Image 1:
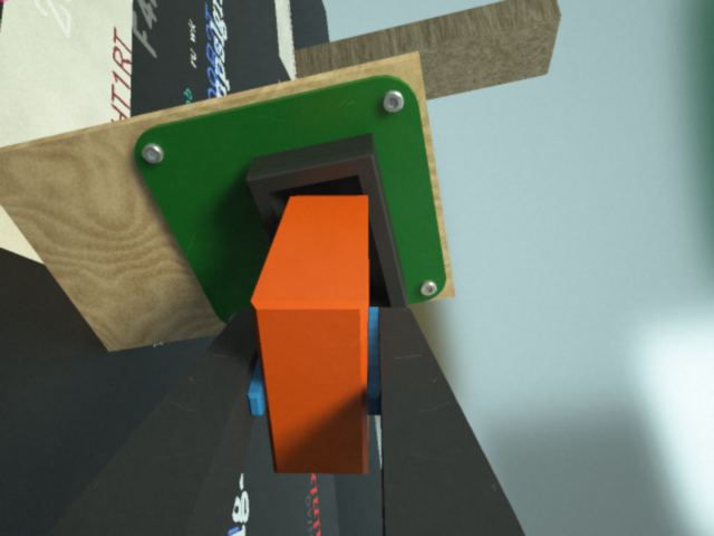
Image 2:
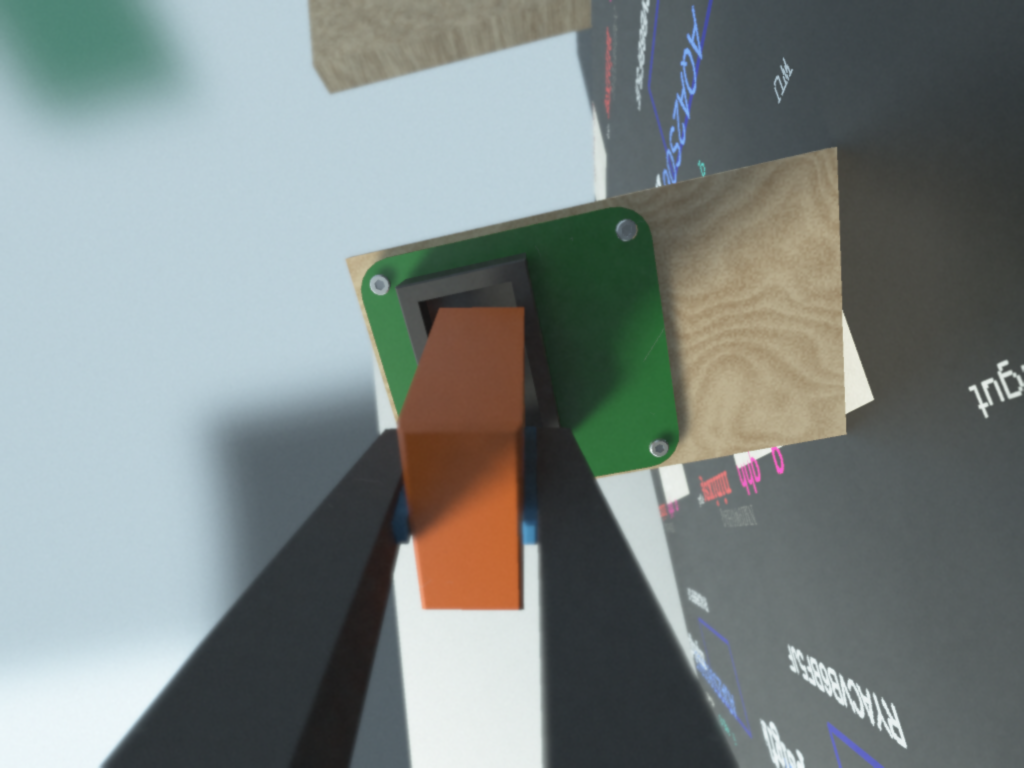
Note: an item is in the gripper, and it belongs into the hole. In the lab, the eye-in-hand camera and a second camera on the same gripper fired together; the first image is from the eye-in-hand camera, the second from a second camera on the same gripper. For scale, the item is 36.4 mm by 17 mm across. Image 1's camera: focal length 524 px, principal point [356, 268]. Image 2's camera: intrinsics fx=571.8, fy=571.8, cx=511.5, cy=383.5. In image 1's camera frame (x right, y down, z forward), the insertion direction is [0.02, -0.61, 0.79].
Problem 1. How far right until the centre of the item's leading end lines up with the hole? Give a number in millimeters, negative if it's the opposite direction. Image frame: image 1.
0

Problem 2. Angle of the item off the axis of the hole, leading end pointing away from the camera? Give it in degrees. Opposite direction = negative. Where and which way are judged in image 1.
+9

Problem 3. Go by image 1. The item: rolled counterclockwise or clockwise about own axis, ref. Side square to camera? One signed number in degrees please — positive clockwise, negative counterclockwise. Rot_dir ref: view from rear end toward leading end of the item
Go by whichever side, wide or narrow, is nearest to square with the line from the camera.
-9

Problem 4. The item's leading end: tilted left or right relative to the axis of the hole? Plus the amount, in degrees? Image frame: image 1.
Right, 1°

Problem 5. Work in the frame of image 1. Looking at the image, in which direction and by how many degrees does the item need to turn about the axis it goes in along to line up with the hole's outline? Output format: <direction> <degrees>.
counterclockwise 12

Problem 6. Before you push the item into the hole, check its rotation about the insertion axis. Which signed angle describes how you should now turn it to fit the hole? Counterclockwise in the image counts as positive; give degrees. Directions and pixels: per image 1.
+12°
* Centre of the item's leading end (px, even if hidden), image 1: [332, 267]
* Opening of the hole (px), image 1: [335, 255]
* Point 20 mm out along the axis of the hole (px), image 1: [330, 310]
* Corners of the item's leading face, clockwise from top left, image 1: [295, 198], [363, 198], [365, 327], [305, 327]
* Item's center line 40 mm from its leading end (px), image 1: [317, 379]
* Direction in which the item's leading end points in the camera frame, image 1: [0.02, -0.48, 0.88]
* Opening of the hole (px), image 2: [485, 378]
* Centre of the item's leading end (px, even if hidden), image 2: [485, 385]
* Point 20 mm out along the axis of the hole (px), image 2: [477, 412]
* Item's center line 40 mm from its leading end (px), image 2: [469, 507]
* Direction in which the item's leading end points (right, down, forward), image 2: [0.02, -0.48, 0.88]
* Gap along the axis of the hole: 5 mm
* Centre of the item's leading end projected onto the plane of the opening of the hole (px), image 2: [487, 378]
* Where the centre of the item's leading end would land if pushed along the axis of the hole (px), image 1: [333, 255]

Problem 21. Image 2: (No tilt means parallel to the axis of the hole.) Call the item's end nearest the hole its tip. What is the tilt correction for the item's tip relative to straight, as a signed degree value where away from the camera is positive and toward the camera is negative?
+9°

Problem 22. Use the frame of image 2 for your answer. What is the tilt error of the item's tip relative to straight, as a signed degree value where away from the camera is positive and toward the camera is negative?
-9°
